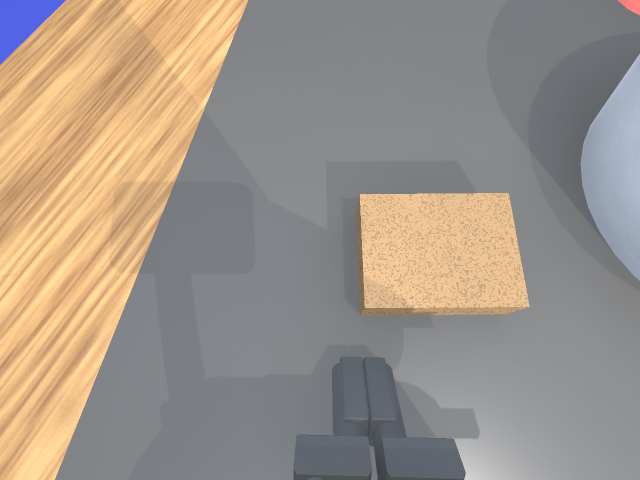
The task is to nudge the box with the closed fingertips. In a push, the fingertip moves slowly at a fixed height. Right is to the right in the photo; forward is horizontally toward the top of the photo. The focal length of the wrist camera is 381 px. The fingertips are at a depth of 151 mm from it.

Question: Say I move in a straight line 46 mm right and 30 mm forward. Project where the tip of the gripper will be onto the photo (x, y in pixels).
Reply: (469, 293)

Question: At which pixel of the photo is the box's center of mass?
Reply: (433, 254)

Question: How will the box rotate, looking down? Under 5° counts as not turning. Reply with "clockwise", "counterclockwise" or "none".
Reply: counterclockwise
